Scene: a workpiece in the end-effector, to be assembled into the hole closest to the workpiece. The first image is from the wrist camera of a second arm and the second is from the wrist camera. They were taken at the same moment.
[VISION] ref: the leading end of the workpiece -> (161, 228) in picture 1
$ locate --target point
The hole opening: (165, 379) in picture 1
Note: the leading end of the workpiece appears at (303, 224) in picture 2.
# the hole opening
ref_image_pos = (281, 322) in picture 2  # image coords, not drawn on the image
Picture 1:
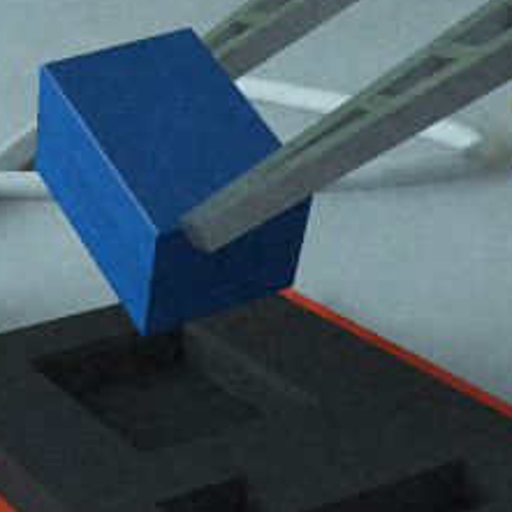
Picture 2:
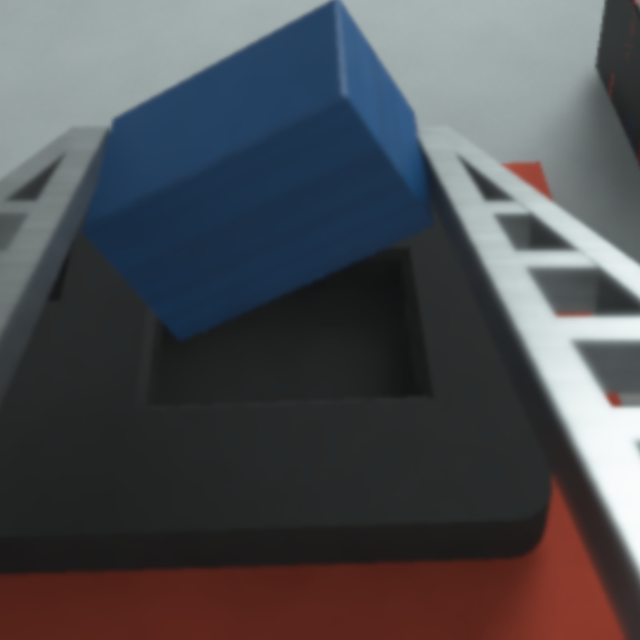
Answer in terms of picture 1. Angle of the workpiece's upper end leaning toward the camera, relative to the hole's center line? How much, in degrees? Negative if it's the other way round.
28
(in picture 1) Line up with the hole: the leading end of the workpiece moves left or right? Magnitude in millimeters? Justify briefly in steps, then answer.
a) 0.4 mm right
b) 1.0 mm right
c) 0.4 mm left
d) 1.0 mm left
Lower end at (161, 228), hole at (165, 379)
Gap along the axis ≈ 21.5 mm
Pushed straight in, it lands at (171, 366)
Its miss has a component of 7.0 px right
Scale that way ≈ 6.87 px/mm
Offset = 7.0 / 6.87 = 1.0 mm
Answer: d
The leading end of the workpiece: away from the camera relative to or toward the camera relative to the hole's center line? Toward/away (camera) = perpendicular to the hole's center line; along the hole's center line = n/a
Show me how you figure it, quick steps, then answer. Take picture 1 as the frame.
Picture 1: lower end at (161, 228), hole at (165, 379)
Picture 2: lower end at (303, 224), hole at (281, 322)
Let g be the gap along the axis, d the offset away from picture 1's camera, and s the offset to the right in picture 1
s ≈ 1.0 mm
In picture 1 it looks 21.5 mm out along the axis: 0.92 g + 0.4 d = 21.5
In picture 2 it looks 3.6 mm across the axis (right is positive): 0.88 d - 0.48 s = 3.6
Solving: g = 21.4 mm, d = 4.6 mm
Answer: away
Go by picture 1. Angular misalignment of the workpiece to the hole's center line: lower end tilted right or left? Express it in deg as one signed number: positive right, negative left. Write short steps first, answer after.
Lower end at (161, 228)
20 mm back along its center line: (174, 125)
If it were straight, that would be at (150, 92)
The difference has a component of 20.6 px right
At about 7.32 px/mm, that's 20.6 / 7.32 = 2.8 mm
Its upper end leans asin(2.8 / 20) = 8° that way, so its lower end points left
Answer: -8
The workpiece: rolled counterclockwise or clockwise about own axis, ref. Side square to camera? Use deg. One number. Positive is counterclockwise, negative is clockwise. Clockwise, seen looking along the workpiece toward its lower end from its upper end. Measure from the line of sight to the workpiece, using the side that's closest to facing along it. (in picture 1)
33
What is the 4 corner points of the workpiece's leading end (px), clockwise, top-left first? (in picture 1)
(38, 171), (176, 132), (288, 287), (144, 336)
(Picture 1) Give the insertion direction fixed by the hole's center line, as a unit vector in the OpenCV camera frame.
[0.05, 0.95, 0.32]
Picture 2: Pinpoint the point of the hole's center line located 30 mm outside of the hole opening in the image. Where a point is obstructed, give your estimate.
(270, 158)
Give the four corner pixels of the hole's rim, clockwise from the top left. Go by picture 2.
(160, 263), (402, 253), (423, 391), (144, 401)
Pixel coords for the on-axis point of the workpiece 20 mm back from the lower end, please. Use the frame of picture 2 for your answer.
(216, 111)
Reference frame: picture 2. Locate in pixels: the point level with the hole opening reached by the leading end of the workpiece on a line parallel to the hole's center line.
(309, 337)
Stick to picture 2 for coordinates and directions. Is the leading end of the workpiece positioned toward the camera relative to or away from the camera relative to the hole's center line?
toward
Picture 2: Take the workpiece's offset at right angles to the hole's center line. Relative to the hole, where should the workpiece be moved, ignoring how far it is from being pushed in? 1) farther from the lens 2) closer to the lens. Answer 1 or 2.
1
